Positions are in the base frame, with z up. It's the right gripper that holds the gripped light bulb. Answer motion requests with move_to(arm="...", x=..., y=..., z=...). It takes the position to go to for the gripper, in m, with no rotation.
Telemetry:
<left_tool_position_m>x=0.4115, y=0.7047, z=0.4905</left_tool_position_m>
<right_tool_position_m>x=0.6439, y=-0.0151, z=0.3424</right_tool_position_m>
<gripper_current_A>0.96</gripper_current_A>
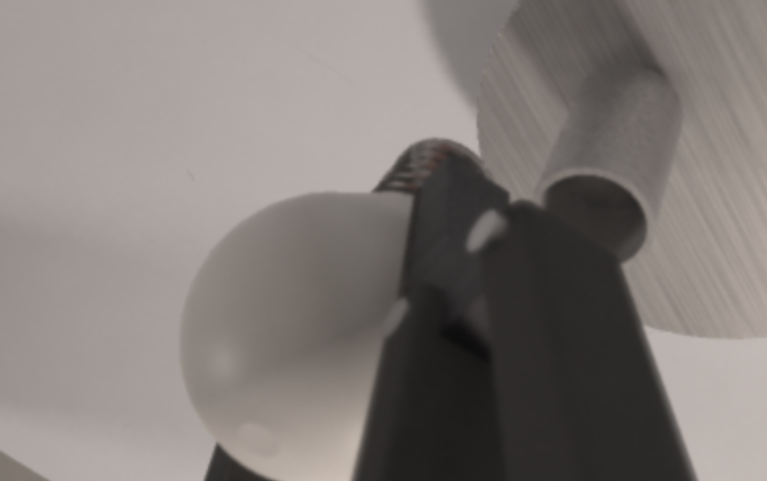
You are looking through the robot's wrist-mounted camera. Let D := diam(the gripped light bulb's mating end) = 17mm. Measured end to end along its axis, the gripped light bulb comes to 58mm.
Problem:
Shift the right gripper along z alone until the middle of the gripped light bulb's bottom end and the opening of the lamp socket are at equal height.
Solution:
move_to(arm="right", x=0.6439, y=-0.0151, z=0.3415)
